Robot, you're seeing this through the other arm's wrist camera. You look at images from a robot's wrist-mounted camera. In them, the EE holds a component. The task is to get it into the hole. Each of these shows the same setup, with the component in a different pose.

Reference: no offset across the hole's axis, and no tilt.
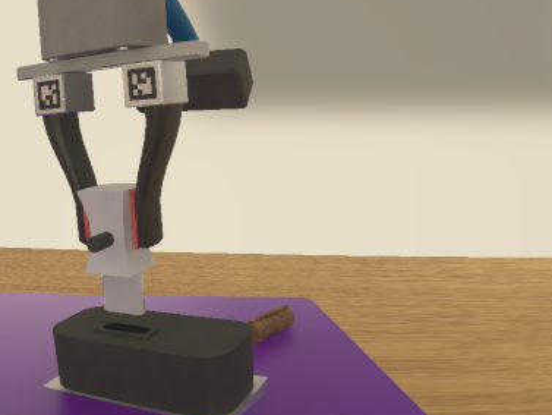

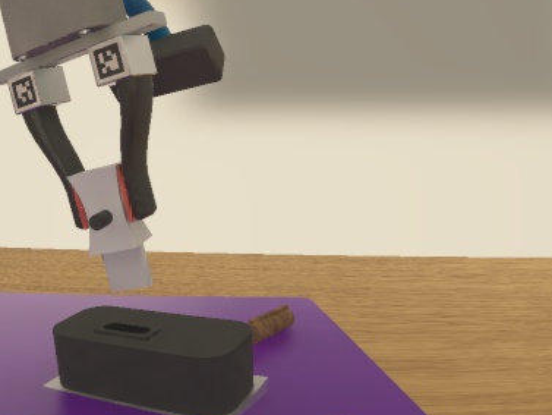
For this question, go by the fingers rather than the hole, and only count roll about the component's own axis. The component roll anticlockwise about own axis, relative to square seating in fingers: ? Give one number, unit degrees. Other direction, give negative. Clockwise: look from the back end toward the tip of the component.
+13
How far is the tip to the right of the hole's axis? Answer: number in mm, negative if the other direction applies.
+4
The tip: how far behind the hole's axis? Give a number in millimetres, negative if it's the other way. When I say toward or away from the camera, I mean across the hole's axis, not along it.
+6
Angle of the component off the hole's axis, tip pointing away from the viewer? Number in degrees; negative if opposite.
-3
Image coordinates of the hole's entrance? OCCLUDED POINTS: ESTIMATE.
[126, 328]

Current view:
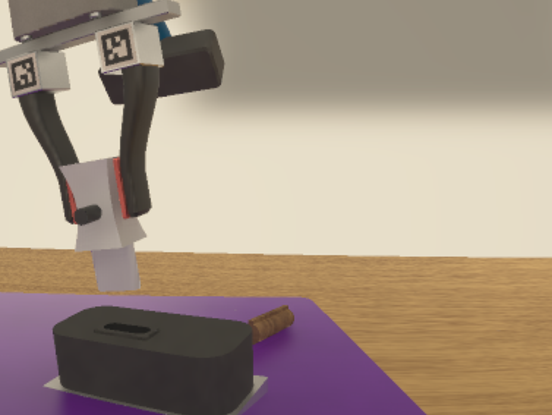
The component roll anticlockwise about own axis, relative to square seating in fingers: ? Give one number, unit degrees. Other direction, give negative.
0
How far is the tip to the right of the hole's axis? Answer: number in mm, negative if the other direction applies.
-1
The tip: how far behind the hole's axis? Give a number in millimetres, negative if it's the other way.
-8
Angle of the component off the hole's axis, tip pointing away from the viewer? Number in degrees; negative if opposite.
-4
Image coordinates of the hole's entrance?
[126, 328]
